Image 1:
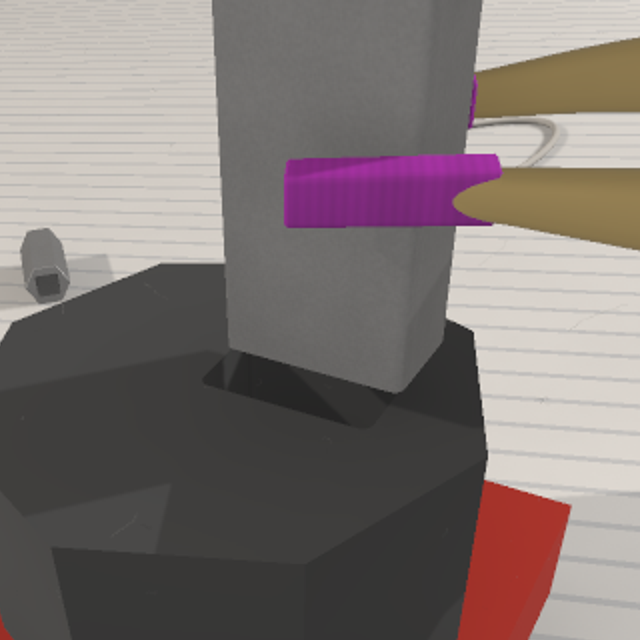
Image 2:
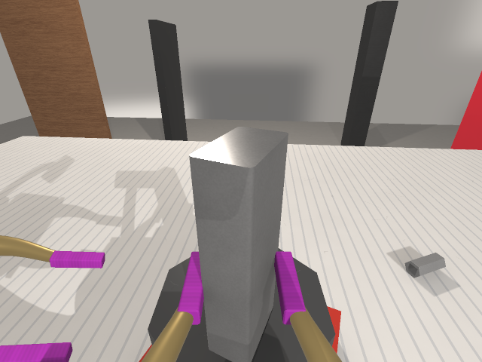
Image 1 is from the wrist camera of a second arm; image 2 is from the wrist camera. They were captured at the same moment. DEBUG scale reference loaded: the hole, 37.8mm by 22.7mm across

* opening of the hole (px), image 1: (305, 376)
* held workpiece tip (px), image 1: (334, 342)
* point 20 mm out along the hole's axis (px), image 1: (306, 289)
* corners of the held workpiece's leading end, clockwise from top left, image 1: (225, 346), (278, 297), (445, 337), (400, 394)
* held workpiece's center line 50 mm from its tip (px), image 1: (342, 78)
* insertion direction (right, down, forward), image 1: [0.09, 0.77, 0.64]
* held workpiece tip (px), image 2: (243, 324)
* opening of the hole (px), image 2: (244, 325)
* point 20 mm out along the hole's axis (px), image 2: (245, 301)
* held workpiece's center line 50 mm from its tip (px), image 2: (243, 252)
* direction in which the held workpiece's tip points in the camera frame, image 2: [0.00, 0.89, 0.46]
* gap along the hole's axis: 8.9 mm
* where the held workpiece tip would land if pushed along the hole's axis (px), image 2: (243, 335)
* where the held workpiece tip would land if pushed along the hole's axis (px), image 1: (332, 380)
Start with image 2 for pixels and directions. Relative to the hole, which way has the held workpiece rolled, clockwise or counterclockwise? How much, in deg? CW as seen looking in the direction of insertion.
clockwise, 1 deg
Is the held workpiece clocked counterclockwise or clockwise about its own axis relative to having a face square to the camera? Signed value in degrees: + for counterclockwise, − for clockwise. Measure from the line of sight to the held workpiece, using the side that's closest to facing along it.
-24
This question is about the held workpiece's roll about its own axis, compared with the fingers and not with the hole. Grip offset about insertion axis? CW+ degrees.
+25°
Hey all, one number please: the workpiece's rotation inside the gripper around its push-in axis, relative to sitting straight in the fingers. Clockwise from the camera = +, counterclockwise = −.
25°
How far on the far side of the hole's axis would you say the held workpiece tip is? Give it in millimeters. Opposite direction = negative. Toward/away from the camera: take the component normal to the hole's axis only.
-5.7
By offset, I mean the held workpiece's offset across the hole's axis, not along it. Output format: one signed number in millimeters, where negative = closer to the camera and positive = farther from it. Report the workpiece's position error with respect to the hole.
-5.7
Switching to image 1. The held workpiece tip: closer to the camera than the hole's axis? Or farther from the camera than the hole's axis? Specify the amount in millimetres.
closer, 1.2 mm
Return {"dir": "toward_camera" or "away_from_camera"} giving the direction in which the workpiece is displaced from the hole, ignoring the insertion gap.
{"dir": "toward_camera"}
